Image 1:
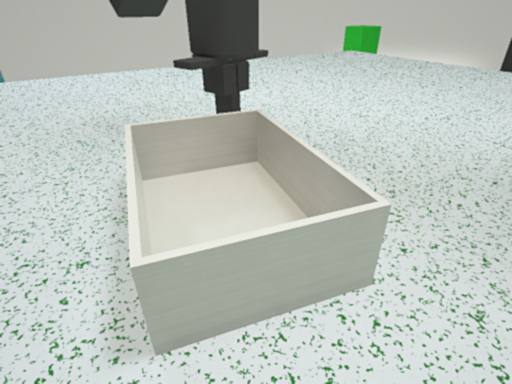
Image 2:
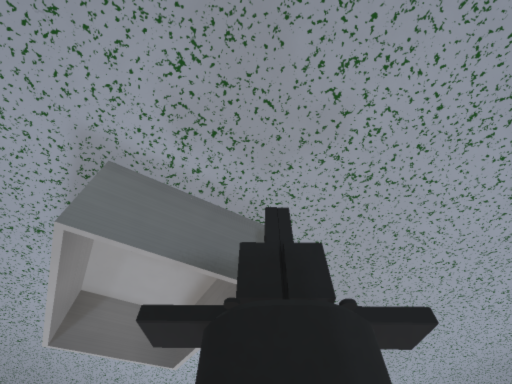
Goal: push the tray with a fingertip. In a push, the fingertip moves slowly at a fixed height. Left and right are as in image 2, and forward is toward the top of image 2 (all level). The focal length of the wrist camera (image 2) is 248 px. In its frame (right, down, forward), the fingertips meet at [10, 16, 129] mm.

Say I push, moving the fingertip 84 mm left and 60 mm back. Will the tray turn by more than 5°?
Yes
